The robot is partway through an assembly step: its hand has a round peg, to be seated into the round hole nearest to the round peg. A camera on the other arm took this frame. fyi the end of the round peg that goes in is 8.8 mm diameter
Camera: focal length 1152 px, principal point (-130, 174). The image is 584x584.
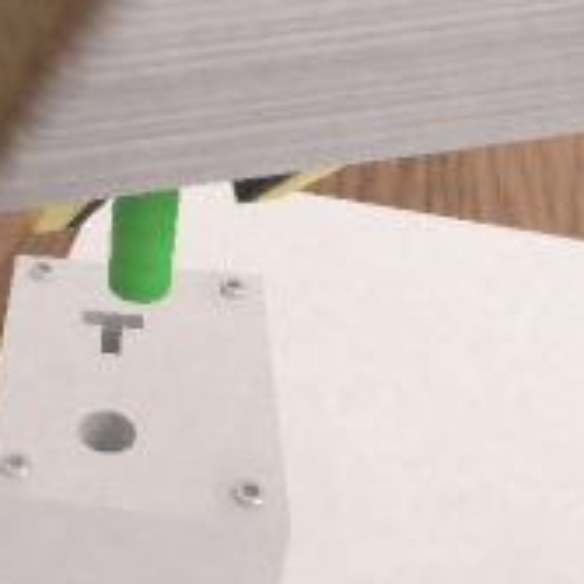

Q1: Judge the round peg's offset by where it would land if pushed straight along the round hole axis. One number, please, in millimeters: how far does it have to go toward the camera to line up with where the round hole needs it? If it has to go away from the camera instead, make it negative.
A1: -1.7 mm
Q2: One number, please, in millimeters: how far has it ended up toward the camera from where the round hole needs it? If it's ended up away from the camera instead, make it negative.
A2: +1.7 mm
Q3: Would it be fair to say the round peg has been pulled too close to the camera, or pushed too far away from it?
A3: pulled
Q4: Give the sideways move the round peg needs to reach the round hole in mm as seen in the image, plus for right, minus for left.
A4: -2.8 mm
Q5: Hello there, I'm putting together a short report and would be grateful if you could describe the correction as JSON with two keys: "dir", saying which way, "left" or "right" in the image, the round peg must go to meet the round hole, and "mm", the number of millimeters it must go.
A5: {"dir": "left", "mm": 2.8}
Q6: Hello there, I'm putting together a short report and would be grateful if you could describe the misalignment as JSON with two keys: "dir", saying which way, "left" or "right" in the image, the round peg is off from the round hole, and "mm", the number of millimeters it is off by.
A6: {"dir": "right", "mm": 2.8}
